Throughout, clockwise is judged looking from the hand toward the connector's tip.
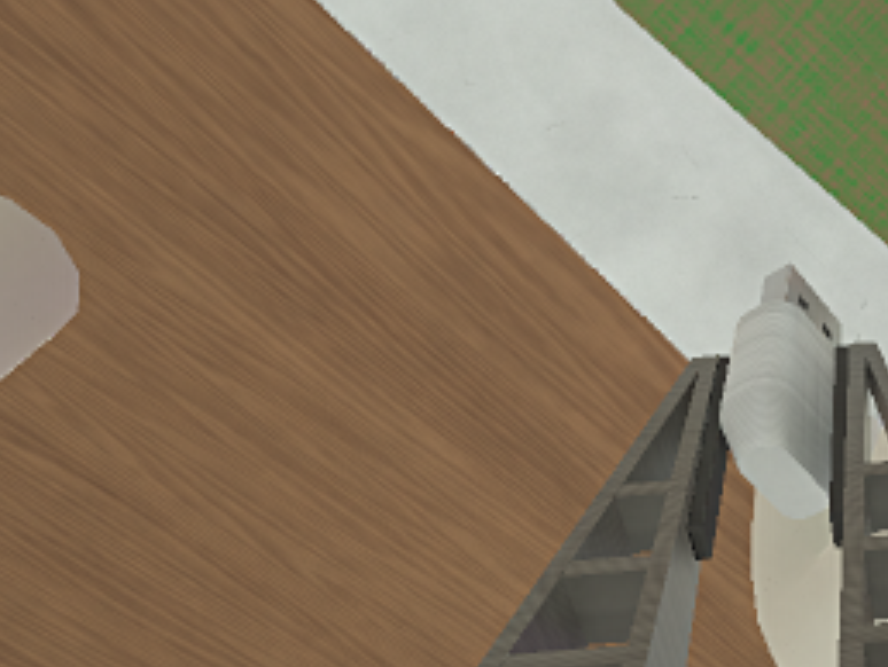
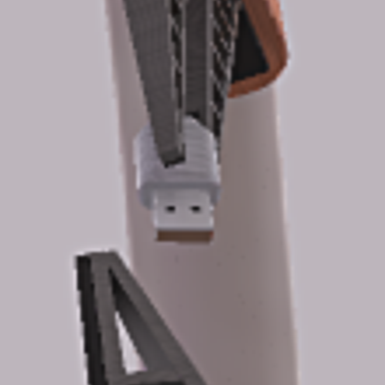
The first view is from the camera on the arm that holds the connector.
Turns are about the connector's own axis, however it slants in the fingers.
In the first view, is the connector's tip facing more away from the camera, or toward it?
away
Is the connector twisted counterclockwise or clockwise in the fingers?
counterclockwise
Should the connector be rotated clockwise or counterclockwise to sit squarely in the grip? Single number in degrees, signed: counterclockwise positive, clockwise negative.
-28.0
